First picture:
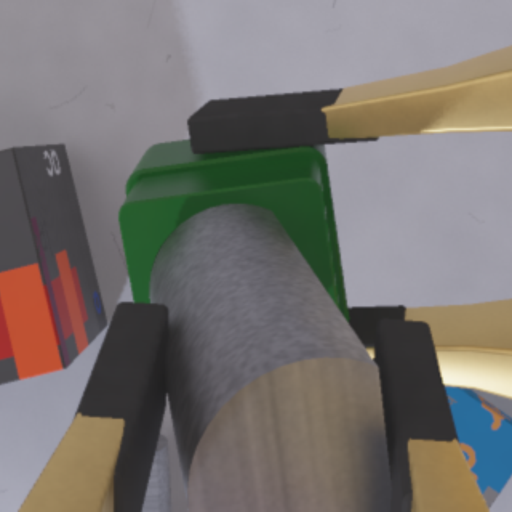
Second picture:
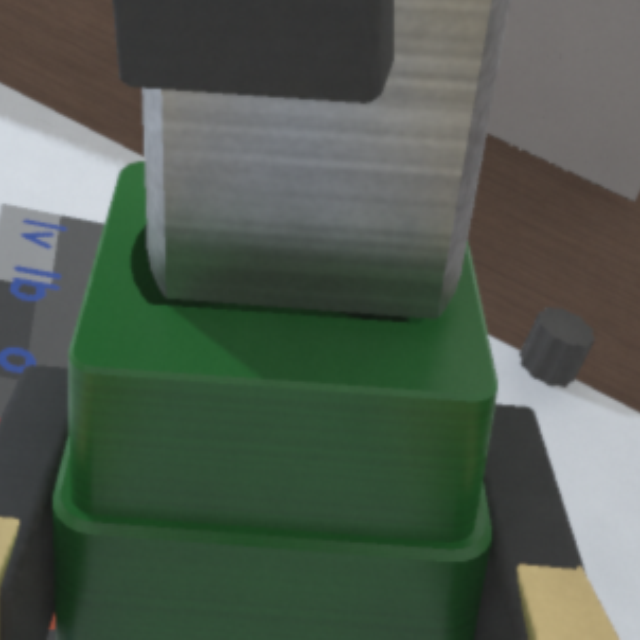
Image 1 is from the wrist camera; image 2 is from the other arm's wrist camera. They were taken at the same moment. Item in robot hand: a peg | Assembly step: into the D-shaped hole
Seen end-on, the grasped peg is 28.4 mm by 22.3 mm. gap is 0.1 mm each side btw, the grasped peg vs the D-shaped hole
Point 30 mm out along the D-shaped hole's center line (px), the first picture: (218, 371)
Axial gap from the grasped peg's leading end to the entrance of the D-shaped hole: 2.7 mm
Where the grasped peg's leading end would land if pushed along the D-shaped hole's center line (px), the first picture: (234, 279)

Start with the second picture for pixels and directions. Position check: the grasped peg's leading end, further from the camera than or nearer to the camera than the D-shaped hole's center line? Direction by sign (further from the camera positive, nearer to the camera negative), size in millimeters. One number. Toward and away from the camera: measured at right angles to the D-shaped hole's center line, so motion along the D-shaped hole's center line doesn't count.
-0.6

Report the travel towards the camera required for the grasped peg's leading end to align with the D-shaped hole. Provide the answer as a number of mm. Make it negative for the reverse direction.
-0.6
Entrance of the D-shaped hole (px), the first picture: (232, 288)

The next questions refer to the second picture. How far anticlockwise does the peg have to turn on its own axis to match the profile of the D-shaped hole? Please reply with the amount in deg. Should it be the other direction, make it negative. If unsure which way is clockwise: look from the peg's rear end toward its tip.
+1.3

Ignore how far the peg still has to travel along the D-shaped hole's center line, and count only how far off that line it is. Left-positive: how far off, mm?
-1.6 mm

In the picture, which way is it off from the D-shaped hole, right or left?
right
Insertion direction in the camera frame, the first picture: [0.04, -0.17, 0.98]
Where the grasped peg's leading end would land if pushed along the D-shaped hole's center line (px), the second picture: (302, 266)
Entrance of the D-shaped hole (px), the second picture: (285, 261)
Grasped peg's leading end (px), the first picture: (233, 285)

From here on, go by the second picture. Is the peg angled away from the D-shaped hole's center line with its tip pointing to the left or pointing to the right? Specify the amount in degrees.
0.4° right
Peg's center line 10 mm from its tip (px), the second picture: (310, 158)

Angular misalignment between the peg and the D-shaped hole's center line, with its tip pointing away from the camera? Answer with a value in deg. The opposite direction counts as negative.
+12.7

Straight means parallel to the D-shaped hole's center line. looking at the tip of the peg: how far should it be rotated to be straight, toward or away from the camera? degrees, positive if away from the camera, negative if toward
-12.7°
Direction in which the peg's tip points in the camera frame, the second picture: [-0.02, 0.80, 0.60]
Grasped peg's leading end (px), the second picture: (304, 241)
